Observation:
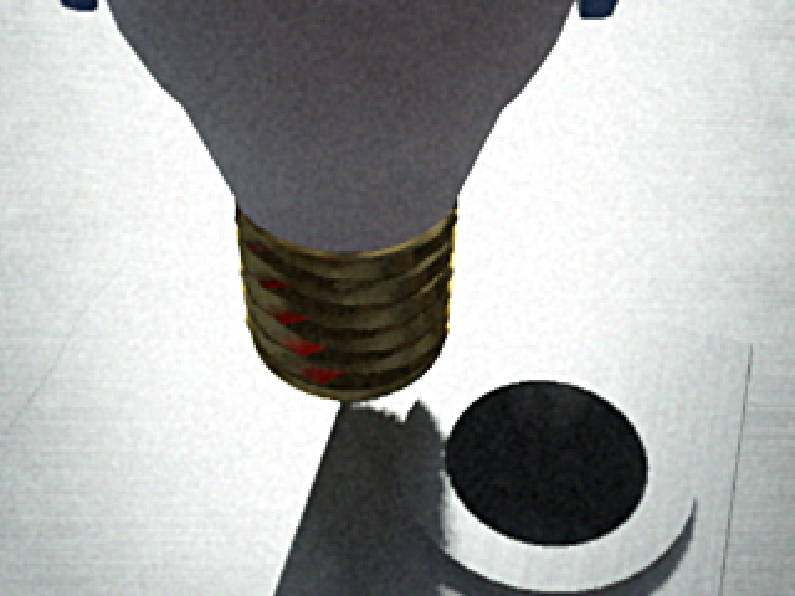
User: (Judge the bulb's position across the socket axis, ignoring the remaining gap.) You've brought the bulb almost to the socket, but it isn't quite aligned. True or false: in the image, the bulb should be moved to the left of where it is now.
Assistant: False

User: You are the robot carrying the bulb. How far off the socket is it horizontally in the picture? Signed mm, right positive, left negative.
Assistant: -27 mm

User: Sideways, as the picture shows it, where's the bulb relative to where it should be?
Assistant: Too far left

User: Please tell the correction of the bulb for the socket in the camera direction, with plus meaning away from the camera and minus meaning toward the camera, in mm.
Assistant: -11 mm

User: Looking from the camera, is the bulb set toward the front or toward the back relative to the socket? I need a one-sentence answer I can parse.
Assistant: It is set toward the back.
